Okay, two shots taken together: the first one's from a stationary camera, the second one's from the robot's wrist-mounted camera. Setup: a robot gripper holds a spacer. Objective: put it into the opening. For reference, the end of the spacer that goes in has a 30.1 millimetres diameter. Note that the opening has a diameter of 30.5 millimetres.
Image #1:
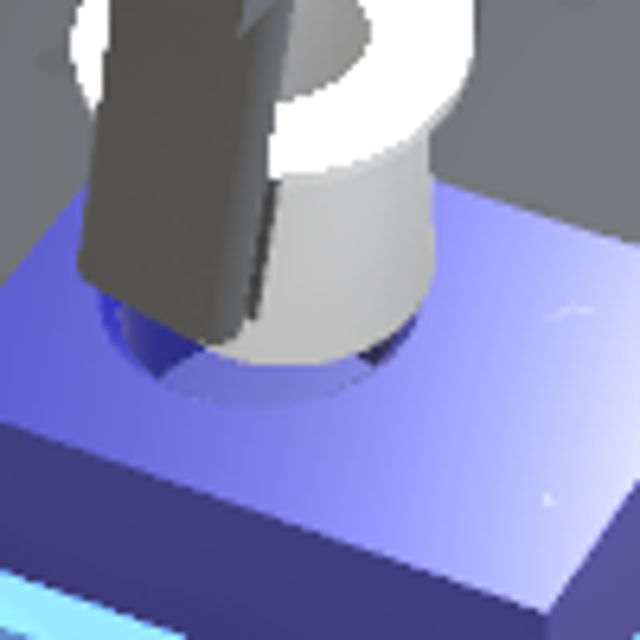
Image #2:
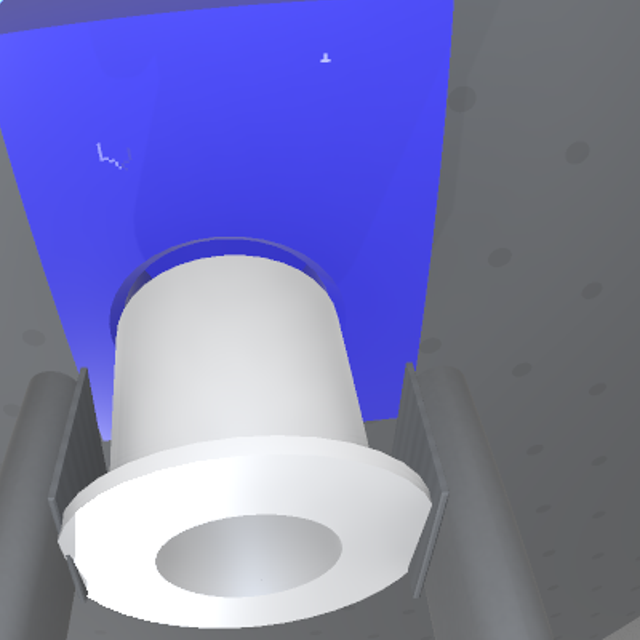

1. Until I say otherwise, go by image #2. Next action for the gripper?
Swing the spacer's back end 2° left, pivoting on its leading end. Move the spacer 4.3 mm away from the camera. Then slide it straight in.
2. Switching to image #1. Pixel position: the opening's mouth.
[261, 294]
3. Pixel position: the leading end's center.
[293, 263]
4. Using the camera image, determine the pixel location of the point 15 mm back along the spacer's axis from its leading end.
[284, 160]
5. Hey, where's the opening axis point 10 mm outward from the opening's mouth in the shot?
[256, 224]
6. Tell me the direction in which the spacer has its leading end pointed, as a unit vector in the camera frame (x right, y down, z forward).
[0.02, 0.63, 0.78]
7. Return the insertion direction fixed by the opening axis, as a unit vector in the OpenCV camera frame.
[0.00, 0.66, 0.75]
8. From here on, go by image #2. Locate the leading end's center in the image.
[228, 340]
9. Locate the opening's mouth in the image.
[228, 329]
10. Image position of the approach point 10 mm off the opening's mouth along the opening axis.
[230, 382]
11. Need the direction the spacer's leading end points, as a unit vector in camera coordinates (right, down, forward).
[-0.08, -0.64, 0.76]
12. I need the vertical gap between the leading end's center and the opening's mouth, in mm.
6.3
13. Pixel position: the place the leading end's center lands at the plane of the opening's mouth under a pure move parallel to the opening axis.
[227, 308]
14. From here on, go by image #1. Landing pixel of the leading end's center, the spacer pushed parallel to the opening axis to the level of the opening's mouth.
[295, 307]
